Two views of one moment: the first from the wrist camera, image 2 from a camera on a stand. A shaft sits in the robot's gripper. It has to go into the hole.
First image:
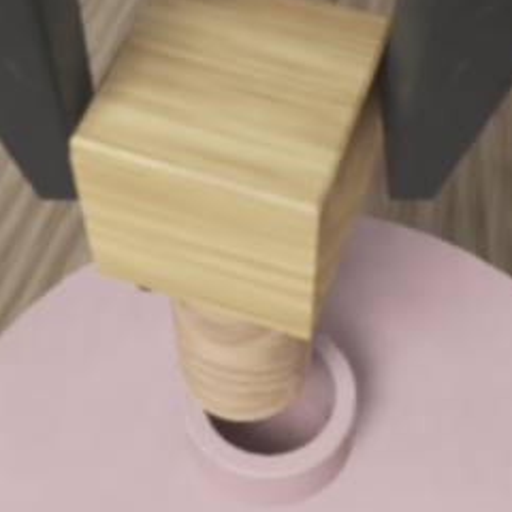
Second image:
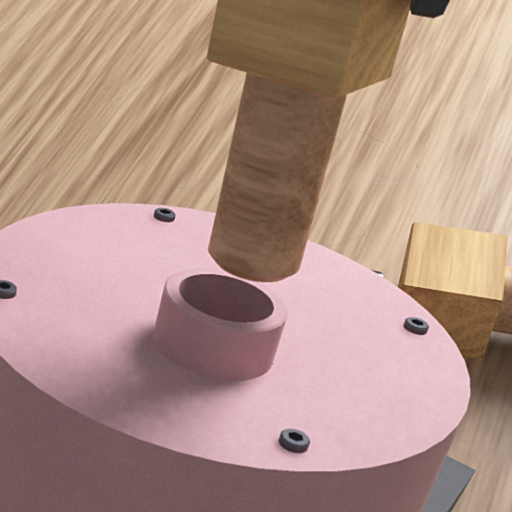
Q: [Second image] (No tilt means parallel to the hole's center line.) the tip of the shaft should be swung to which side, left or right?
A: left
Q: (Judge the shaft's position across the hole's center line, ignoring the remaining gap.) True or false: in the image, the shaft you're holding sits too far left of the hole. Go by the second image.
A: False
